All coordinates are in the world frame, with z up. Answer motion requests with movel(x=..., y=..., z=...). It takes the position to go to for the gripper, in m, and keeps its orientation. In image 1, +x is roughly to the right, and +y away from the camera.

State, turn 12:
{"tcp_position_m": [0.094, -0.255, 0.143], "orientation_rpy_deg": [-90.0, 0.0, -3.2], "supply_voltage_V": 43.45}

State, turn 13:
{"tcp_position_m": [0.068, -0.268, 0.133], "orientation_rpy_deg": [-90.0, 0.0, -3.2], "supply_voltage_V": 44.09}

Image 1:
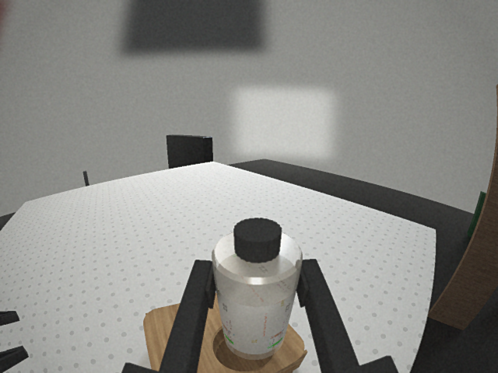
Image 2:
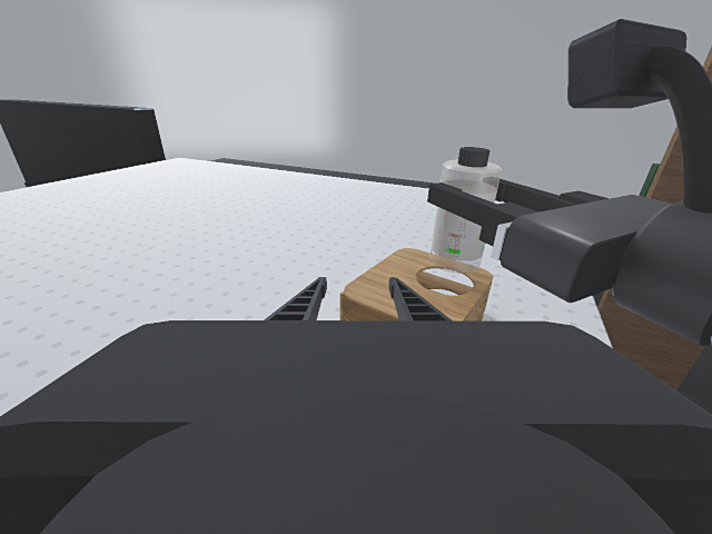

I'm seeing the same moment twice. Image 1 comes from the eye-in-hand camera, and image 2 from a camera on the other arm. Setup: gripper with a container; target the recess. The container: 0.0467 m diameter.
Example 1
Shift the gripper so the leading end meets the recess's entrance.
movel(x=0.060, y=-0.268, z=0.117)
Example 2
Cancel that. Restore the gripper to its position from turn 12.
movel(x=0.094, y=-0.255, z=0.143)
